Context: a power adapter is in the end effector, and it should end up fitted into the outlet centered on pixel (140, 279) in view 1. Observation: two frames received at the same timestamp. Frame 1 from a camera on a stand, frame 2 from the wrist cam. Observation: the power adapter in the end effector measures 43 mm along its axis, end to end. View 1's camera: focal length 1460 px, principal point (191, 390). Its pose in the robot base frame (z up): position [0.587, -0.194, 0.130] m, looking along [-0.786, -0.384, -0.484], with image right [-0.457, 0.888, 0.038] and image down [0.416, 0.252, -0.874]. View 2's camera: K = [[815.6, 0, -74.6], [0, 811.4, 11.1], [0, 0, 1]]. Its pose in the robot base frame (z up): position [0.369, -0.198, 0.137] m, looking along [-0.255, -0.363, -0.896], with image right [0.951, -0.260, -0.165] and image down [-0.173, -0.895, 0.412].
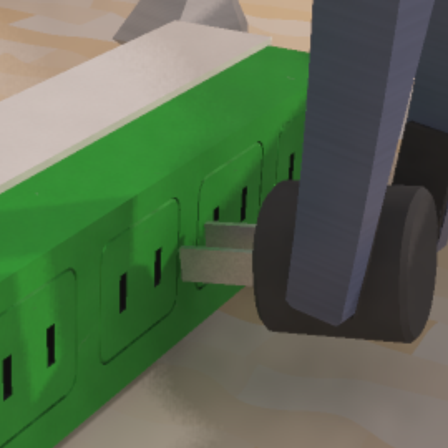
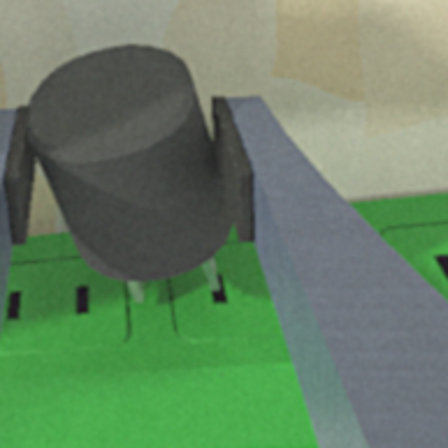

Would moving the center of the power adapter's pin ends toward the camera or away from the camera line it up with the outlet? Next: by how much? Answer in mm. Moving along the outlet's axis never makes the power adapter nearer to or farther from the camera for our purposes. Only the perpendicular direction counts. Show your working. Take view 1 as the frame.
View 1: tip at (192, 250), outlet at (140, 279)
View 2: tip at (175, 282), outlet at (255, 285)
Let g be the gap along the axis, d the offset away from view 1's camera, and s the offset downward in view 1
s ≈ -7.4 mm
In view 1 it looks 8.0 mm out along the axis: 0.9 g + 0.43 d + 0.01 s = 8.0
In view 2 it looks -13.0 mm across the axis (right is positive): -0.93 d + 0.37 s = -13.0
Solving: g = 3.7 mm, d = 11.0 mm
So: toward, 11.0 mm
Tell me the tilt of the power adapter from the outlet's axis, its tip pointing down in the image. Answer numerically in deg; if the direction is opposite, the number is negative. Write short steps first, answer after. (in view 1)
Tip at (192, 250)
30 mm back along its center line: (351, 261)
If it were straight, that would be at (344, 287)
The difference has a component of 27.0 px up in the image
At about 5.71 px/mm, that's 27.0 / 5.71 = 4.7 mm
Its tail end leans asin(4.7 / 30) = 9° that way, so its tip points down in the image
So: +9
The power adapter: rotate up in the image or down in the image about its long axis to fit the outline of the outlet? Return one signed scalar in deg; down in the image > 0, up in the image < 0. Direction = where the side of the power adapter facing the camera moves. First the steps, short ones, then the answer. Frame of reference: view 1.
Across its tip, its midline runs from (191, 234) to (194, 266)
Matched to the outlet, that would run from (191, 234) to (194, 266)
So it's rolled about 0°
So: 0
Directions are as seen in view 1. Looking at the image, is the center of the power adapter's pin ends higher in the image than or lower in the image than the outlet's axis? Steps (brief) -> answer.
Tip at (192, 250), outlet at (140, 279)
Gap along the axis ≈ 3.6 mm
Pushed straight in, it lands at (175, 246)
Its miss has a component of 41.0 px up in the image
Scale that way ≈ 5.54 px/mm
Offset = 41.0 / 5.54 = 7.4 mm
So: higher
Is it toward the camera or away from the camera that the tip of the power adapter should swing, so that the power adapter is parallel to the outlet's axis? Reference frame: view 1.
away
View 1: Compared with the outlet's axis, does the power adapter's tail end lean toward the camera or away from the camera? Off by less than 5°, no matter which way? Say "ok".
ok
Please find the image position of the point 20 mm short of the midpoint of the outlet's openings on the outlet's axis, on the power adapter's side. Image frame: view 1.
(242, 305)
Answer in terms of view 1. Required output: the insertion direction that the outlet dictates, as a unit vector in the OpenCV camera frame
[-0.89, -0.25, 0.38]
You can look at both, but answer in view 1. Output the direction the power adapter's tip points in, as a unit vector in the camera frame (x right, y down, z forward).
[-0.93, -0.10, 0.35]
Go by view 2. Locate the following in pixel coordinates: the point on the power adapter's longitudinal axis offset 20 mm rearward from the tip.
(144, 201)
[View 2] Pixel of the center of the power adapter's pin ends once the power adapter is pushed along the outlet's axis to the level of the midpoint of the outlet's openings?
(178, 298)
